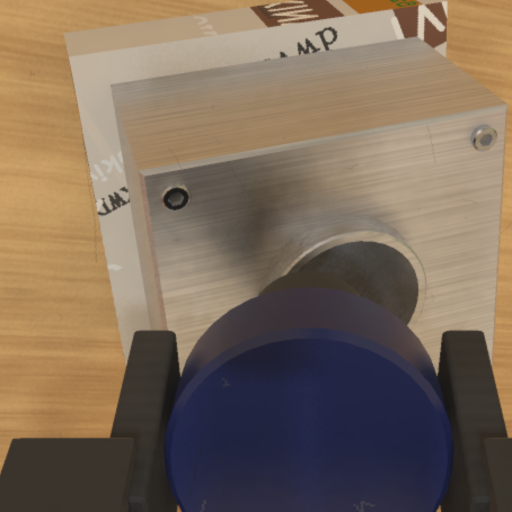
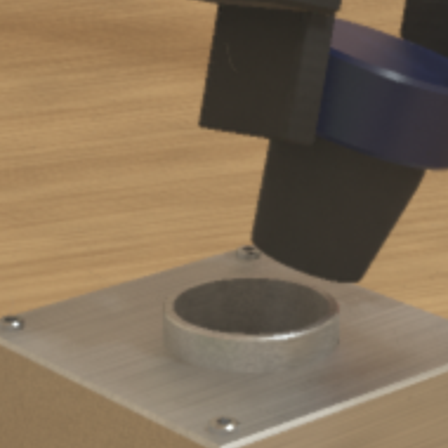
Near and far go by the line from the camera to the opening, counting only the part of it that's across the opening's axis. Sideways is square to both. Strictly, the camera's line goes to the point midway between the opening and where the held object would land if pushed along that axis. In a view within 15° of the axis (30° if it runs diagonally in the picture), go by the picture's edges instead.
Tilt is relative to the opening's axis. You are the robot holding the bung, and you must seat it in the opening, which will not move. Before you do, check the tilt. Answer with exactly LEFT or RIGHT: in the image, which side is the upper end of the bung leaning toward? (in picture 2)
RIGHT

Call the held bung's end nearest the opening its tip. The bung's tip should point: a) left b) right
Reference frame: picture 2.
b

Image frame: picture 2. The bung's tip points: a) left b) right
a

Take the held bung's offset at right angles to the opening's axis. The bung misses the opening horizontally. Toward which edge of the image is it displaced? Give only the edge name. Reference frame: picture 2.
right

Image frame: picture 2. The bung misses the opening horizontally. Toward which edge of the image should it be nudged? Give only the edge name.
left

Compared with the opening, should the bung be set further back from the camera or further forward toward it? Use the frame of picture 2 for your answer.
Further forward

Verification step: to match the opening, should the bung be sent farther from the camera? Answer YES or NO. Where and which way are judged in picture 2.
NO

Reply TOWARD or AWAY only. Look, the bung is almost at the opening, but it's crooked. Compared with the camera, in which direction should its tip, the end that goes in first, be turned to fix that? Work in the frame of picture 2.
AWAY

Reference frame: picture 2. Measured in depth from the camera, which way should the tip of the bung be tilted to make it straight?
Away from the camera
